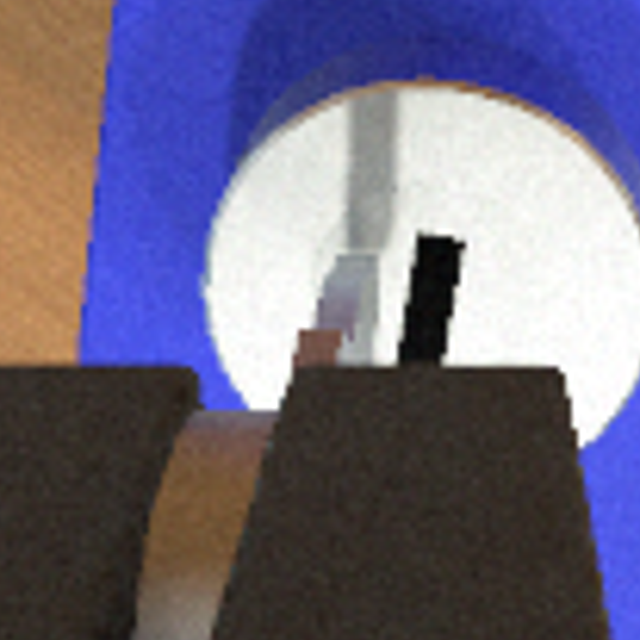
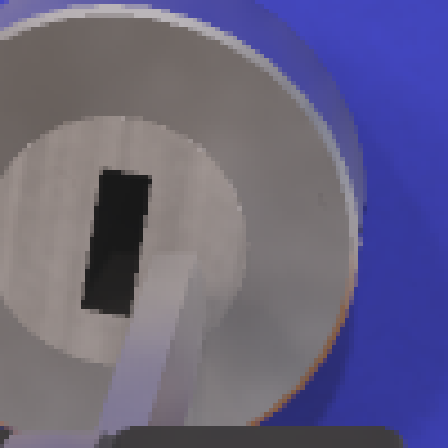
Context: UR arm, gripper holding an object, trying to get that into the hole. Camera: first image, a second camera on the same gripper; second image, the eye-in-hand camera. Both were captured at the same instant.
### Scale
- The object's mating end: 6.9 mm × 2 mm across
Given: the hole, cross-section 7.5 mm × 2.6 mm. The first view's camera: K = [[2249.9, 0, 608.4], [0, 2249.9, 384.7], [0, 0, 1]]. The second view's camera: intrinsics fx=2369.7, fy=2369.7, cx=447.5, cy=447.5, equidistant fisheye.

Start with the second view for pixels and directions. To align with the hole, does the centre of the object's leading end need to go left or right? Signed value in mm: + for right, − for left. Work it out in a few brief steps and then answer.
Leading end at [184, 299], hole at [115, 243]
Gap along the axis ≈ 1.7 mm
Pushed straight in, it lands at [188, 287]
Its miss has a component of 82.2 px right
Scale that way ≈ 20.46 px/mm
Offset = 82.2 / 20.46 = 4.0 mm
Answer: -4.0
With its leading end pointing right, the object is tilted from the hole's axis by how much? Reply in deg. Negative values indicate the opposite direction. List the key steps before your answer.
Leading end at [184, 299]
10 mm back along its center line: [161, 381]
If it were straight, that would be at [161, 381]
The difference has a component of 0.0 px left
At about 22.5 px/mm, that's 0.0 / 22.5 = 0.0 mm
Its tail end leans asin(0.0 / 10) = 0° that way
Answer: 0
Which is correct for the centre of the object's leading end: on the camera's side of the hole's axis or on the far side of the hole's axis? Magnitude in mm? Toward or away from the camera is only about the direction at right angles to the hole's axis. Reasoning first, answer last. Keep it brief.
The second view: leading end at [184, 299], hole at [115, 243]
The first view: leading end at [358, 272], hole at [430, 301]
Let g be the gap along the axis, d the offset away from the second view's camera, and s the offset to the right in the second view
s ≈ 4.0 mm
In the second view it looks 1.4 mm out along the axis: 0.36 g + 0.93 d - 0.04 s = 1.4
In the first view it looks -0.8 mm out along the axis: 0.39 g - 0.91 d - 0.13 s = -0.8
Solving: g = 1.7 mm, d = 1.0 mm
Answer: 1.0 mm to the far side
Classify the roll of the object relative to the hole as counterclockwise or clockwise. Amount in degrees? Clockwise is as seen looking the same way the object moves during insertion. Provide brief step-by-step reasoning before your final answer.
Across its leading end, its midline runs from [164, 299] to [205, 299]
Matched to the hole, that would run from [164, 296] to [204, 303]
So it's rolled about 11° counterclockwise
Answer: 11° counterclockwise
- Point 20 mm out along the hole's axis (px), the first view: [397, 477]
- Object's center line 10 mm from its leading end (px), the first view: [337, 352]
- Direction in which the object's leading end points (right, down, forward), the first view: [0.00, -0.42, 0.91]
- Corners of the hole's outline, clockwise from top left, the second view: [100, 167], [152, 176], [130, 317], [80, 308]
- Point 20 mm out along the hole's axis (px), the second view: [53, 410]
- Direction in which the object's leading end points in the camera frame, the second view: [0.00, -0.42, 0.91]
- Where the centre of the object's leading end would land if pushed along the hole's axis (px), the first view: [362, 259]
